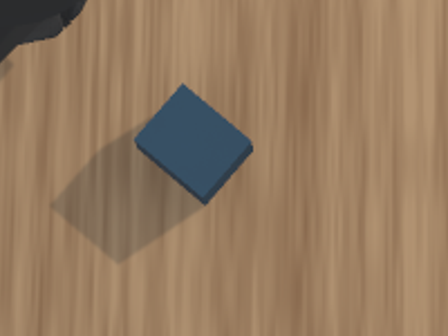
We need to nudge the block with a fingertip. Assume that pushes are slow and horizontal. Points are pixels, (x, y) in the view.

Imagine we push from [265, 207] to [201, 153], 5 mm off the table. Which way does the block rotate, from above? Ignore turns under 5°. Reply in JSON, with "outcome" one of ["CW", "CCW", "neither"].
{"outcome": "neither"}
